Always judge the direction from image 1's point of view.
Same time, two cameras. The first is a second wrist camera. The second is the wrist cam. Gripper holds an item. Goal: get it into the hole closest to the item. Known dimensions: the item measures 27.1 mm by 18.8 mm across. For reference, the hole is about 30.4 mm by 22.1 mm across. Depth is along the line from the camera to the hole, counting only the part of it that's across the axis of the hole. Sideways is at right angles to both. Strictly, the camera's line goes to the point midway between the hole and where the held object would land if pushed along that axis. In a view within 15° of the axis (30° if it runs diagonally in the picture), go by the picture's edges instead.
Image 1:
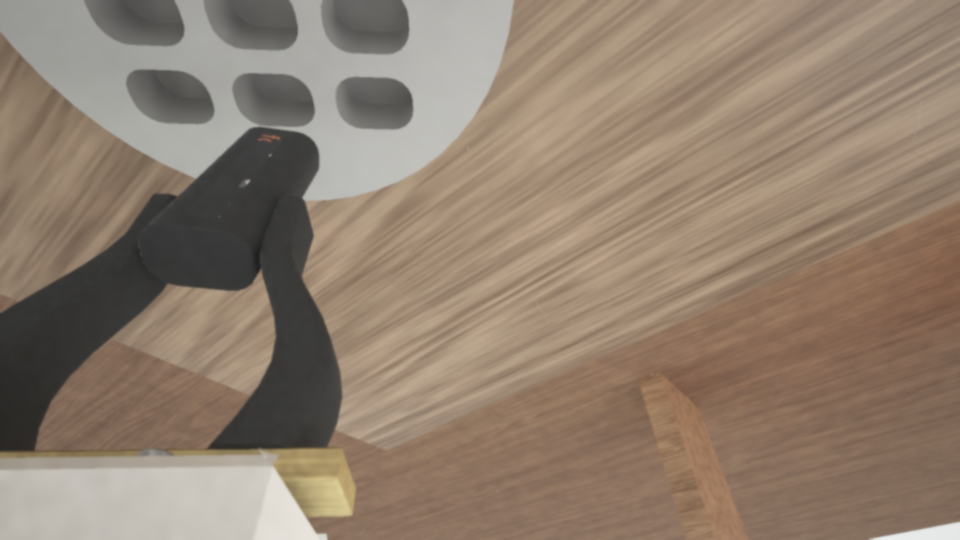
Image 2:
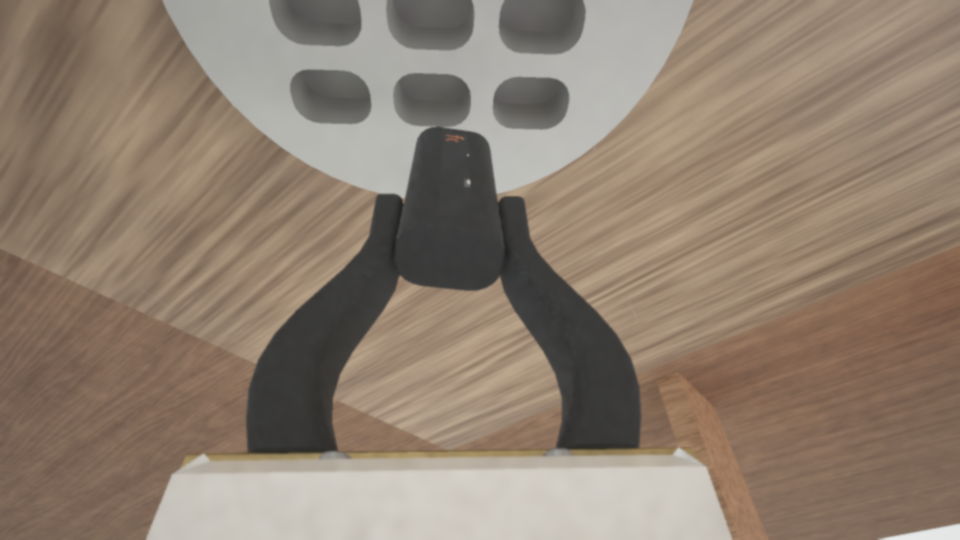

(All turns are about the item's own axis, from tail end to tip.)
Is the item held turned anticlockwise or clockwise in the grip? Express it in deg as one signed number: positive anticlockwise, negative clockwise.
-6
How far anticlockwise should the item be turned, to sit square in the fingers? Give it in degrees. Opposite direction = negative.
6
